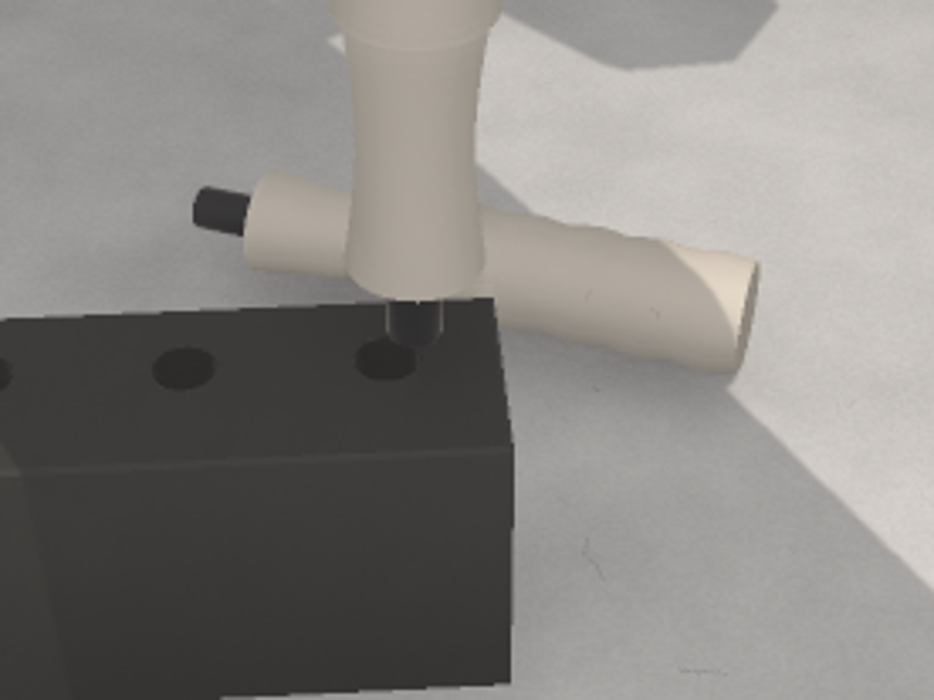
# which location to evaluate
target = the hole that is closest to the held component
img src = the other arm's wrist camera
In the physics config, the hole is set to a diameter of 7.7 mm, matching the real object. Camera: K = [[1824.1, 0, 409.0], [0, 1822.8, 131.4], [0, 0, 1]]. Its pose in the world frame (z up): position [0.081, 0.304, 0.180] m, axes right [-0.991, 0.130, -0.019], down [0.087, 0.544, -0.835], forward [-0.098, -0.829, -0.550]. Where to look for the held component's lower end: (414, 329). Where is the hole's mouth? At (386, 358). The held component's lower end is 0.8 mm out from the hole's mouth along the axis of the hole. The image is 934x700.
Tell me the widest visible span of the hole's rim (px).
65 px
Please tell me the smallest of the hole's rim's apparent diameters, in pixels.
42 px
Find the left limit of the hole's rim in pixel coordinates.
(354, 359)
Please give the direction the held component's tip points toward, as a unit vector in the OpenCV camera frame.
[0.00, 0.82, 0.57]
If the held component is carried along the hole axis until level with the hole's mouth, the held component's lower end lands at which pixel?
(414, 334)
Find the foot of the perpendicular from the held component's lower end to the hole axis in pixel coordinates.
(386, 353)
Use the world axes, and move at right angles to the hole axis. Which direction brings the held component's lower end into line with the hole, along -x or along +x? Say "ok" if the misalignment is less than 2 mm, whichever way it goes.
+x
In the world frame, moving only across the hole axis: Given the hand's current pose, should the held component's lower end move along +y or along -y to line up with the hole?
+y
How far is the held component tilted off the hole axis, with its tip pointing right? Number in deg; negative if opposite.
-1.1
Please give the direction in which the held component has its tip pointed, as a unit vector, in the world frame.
[0.02, -0.02, -1.00]
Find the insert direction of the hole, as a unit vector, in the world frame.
[0.00, 0.00, -1.00]
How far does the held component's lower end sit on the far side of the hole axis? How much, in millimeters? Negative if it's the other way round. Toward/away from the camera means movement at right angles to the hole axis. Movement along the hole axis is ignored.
4.2
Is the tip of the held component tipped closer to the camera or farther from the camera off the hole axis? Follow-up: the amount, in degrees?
farther, 1.2°
